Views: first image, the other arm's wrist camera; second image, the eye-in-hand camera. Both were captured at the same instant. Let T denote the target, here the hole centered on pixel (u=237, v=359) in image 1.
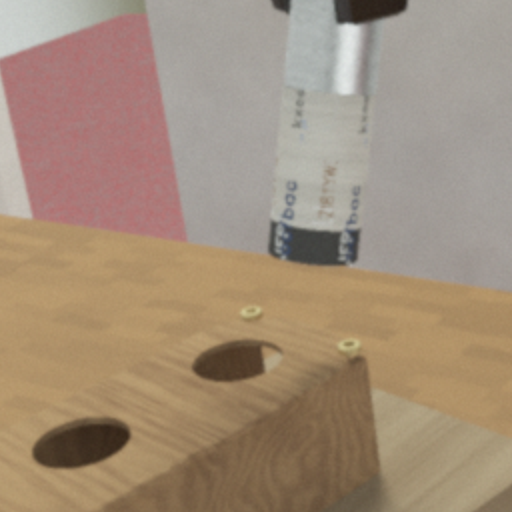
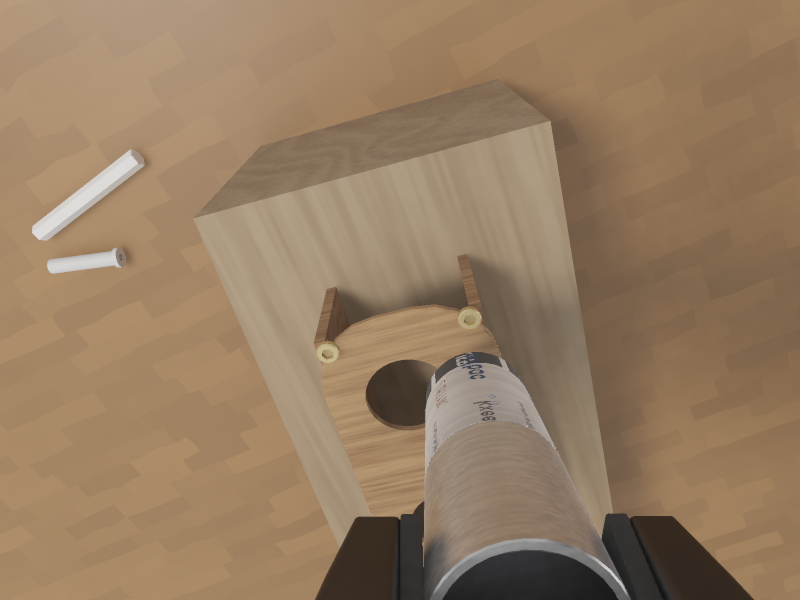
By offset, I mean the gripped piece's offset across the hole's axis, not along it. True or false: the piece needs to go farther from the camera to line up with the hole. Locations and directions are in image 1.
True
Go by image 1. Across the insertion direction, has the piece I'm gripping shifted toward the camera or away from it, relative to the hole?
It has shifted toward the camera.
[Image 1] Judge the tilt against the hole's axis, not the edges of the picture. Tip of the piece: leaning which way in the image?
Left
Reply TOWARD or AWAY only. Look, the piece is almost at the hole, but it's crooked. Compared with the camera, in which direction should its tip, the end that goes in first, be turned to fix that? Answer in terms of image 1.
AWAY
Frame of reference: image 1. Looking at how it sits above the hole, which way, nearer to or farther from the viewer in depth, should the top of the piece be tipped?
Toward the viewer
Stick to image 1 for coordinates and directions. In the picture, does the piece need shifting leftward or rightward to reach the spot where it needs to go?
It needs shifting leftward.
